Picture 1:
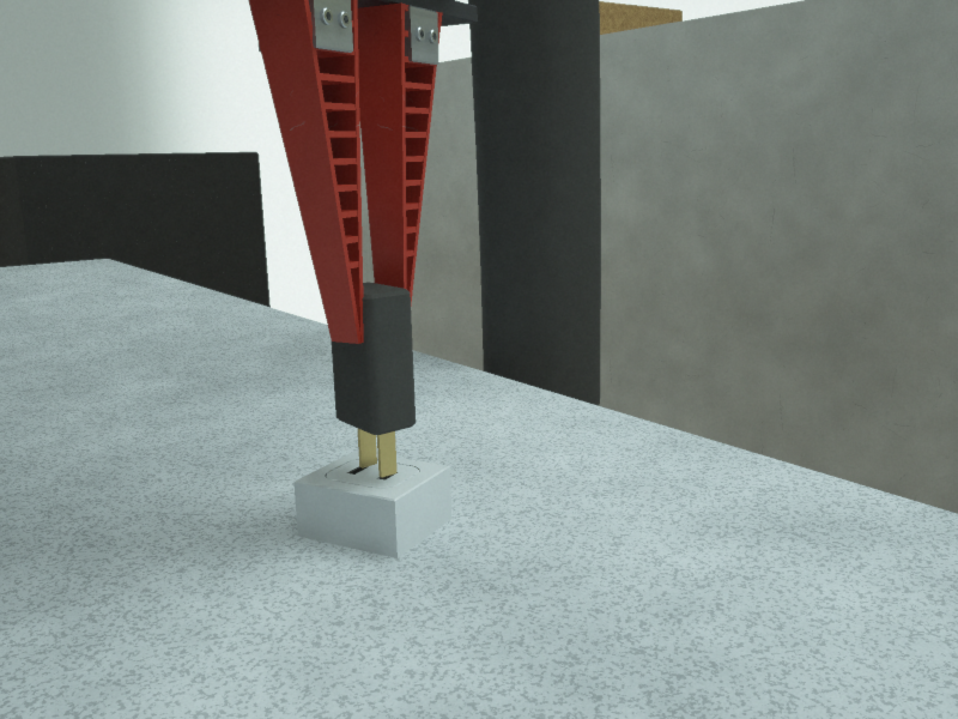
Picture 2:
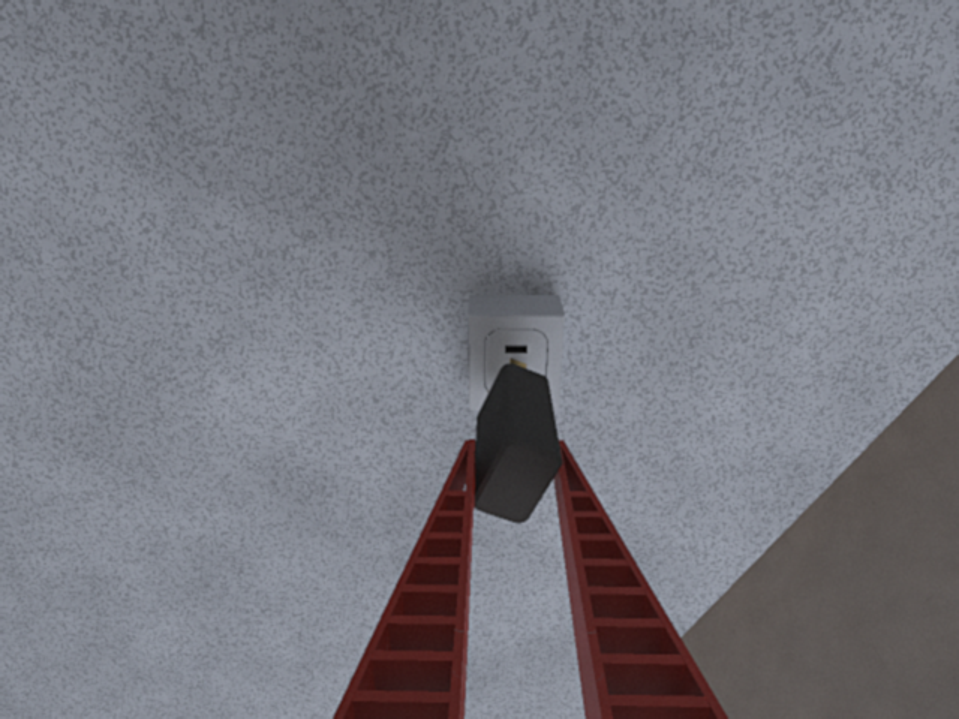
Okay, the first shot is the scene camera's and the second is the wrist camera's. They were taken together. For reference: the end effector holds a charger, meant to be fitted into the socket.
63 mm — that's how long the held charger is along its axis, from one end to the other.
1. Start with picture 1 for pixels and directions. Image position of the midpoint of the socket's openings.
(372, 472)
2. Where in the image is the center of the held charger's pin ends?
(378, 470)
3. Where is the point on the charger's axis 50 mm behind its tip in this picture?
(370, 327)
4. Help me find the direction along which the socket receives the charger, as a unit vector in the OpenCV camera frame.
[0.02, 0.98, 0.22]
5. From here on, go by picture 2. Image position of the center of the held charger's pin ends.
(510, 375)
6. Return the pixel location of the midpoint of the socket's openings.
(515, 364)
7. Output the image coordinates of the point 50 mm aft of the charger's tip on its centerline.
(514, 456)
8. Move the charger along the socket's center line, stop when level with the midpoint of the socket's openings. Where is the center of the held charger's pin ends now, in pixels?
(510, 373)
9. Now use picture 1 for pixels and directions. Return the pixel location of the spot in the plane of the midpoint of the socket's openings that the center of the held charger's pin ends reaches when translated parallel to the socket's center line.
(378, 475)
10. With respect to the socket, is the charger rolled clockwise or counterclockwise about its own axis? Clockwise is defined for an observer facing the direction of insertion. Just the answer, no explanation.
clockwise
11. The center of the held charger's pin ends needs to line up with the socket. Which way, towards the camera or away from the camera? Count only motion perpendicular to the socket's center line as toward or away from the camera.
away
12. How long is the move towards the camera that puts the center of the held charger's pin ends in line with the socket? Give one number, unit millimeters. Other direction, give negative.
-3.7
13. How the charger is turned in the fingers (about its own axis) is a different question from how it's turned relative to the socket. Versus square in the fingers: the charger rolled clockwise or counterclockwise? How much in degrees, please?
clockwise, 24°
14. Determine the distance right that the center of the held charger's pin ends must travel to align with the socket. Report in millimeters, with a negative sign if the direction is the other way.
-1.9
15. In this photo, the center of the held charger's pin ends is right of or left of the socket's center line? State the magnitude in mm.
right, 1.9 mm
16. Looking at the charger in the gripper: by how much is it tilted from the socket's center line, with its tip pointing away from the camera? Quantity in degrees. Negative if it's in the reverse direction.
0
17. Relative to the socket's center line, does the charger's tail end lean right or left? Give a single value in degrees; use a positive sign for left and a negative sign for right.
0
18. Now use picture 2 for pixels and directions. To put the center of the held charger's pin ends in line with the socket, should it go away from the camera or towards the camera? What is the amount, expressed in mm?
towards, 3.6 mm
